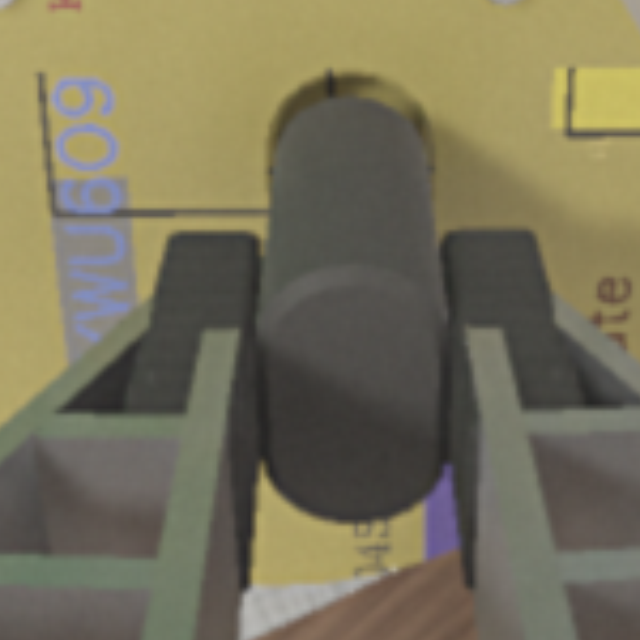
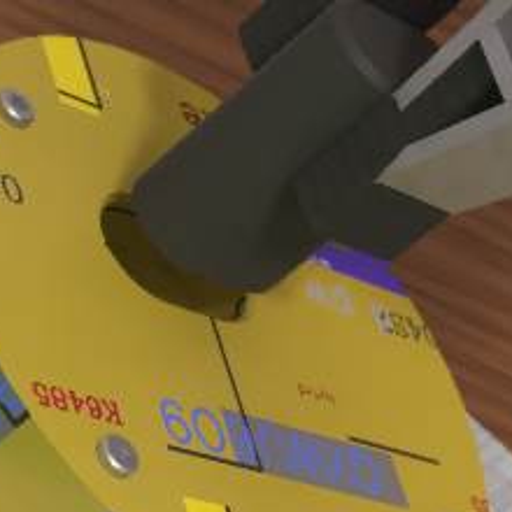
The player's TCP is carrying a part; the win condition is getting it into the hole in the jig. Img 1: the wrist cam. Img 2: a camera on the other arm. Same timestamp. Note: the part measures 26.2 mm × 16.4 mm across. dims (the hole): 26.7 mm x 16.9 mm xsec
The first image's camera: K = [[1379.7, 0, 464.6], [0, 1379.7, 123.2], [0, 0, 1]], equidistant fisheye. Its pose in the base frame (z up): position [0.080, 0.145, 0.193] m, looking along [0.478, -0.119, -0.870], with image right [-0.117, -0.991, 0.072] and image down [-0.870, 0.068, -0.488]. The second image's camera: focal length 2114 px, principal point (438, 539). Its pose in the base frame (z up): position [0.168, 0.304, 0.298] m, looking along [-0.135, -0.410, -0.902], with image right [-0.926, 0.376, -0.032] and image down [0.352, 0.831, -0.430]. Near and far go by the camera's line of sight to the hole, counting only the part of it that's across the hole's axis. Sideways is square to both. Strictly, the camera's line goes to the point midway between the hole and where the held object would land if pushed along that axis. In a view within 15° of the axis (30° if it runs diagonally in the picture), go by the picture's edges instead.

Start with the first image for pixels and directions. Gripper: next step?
It's lined up and straight, so guide it straight in.
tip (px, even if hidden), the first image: (351, 205)
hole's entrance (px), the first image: (350, 190)
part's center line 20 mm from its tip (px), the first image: (351, 293)
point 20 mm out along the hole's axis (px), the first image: (352, 273)
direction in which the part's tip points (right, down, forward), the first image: [-0.08, -0.37, 0.93]
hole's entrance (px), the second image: (179, 258)
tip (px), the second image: (199, 239)
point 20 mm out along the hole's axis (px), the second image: (278, 172)
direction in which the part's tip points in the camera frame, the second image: [-0.72, 0.50, 0.49]
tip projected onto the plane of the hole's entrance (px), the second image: (178, 257)
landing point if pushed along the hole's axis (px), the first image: (350, 188)
